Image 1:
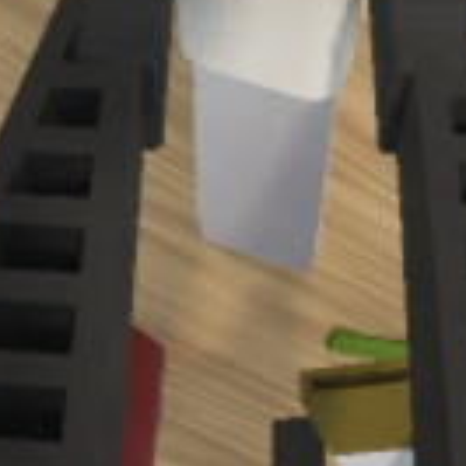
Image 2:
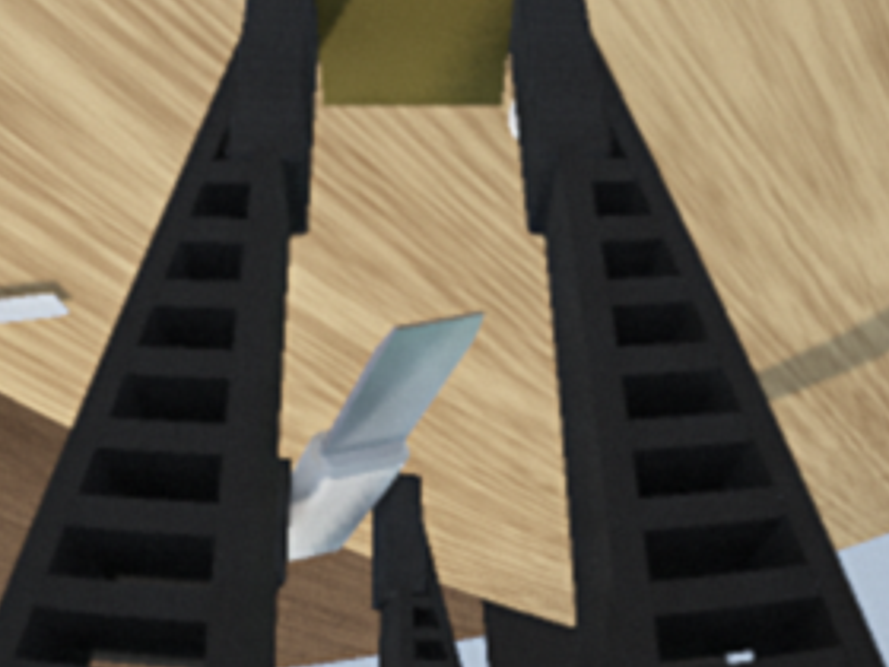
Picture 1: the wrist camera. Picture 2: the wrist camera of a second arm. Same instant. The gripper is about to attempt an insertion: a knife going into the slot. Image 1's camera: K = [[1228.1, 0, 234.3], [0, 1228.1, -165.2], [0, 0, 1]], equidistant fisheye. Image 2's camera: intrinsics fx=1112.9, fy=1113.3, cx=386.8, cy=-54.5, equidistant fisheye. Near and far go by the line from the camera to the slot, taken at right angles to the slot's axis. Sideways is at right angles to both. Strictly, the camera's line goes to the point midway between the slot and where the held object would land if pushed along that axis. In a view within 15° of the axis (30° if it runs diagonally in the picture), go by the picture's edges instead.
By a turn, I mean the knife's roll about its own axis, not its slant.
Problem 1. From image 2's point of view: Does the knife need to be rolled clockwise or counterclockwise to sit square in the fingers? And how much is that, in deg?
clockwise, 21 degrees

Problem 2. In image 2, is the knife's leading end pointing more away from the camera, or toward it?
toward
